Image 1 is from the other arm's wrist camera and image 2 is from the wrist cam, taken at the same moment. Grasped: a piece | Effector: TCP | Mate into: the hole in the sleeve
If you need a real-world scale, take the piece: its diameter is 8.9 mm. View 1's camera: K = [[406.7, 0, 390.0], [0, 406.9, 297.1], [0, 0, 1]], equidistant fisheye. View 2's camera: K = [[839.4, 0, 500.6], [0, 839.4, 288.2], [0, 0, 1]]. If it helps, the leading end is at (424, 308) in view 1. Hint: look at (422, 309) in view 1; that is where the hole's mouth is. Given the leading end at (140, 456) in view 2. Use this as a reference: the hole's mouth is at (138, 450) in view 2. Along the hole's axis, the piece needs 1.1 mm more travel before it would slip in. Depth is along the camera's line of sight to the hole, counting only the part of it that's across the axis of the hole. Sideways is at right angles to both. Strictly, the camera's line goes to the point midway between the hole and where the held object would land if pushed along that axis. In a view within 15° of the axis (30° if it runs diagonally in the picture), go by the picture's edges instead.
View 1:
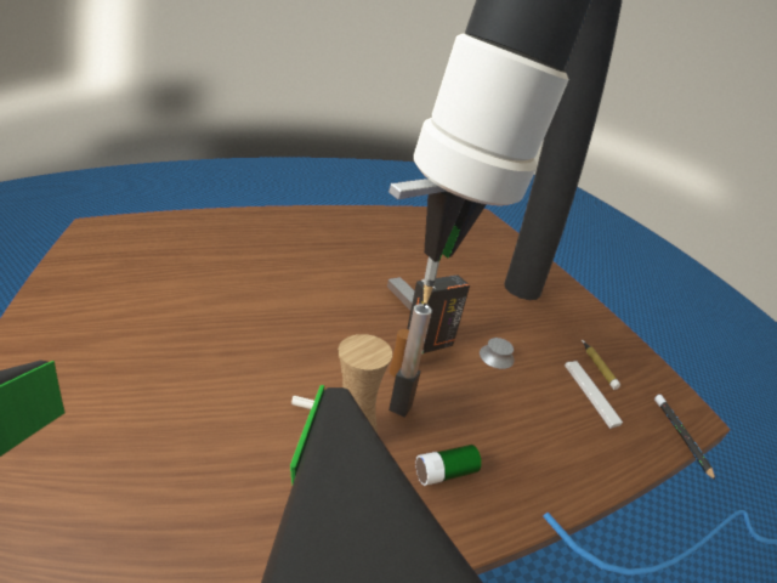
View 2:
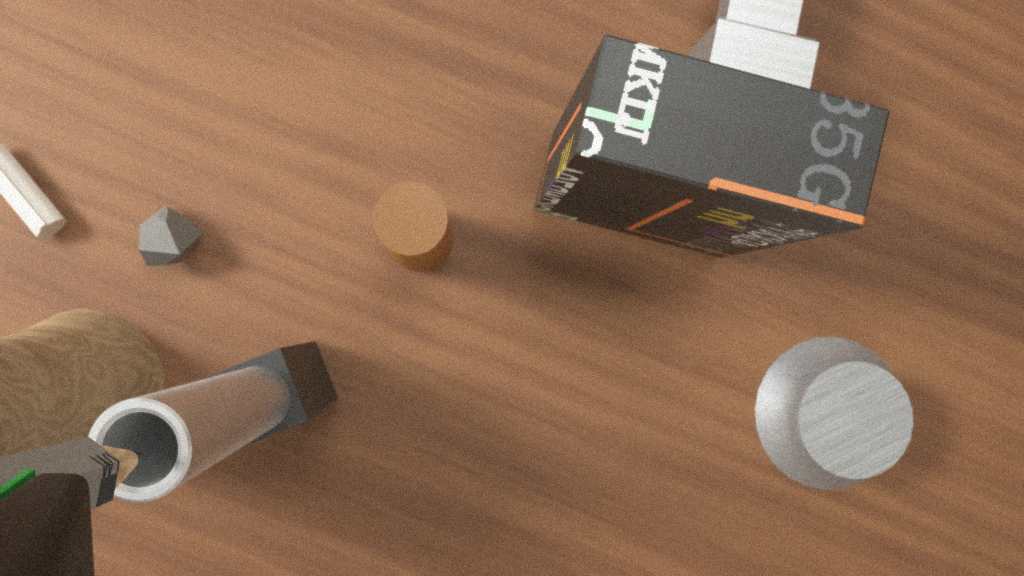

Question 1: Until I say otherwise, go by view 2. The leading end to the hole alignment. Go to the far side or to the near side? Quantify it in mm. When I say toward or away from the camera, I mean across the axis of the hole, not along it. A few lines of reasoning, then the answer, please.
View 2: leading end at (140, 456), hole at (138, 450)
View 1: leading end at (424, 308), hole at (422, 309)
Let g be the gap along the axis, d the offset away from view 2's camera, and s the offset downward in view 2
s ≈ 0.8 mm
In view 2 it looks 0.1 mm out along the axis: 0.37 g + 0.93 d - 0.01 s = 0.1
In view 1 it looks 1.0 mm out along the axis: 0.84 g - 0.53 d - 0.12 s = 1.0
Solving: g = 1.1 mm, d = -0.3 mm
=> 0.3 mm to the far side
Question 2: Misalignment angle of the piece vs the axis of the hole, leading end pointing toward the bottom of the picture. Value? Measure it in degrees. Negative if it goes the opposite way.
2
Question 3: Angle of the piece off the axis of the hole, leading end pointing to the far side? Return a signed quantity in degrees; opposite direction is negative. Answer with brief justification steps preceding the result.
If it were straight, the piece would be seen about 22° from end-on
It's seen about 17° from end-on
Its rear end leans 22 - 17 = 5° to the near side, so its leading end points to the far side
=> 5
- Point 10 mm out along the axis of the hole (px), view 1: (425, 298)
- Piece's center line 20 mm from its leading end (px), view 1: (428, 285)
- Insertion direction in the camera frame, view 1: [-0.14, 0.84, 0.53]
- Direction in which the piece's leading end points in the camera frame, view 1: [-0.14, 0.88, 0.46]
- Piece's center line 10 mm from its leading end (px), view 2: (115, 464)
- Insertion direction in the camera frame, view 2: [-0.05, 0.03, 1.00]
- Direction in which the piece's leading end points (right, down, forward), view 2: [-0.11, 0.09, 0.99]
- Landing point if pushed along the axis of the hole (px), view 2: (142, 454)
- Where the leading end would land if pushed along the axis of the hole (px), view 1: (424, 309)
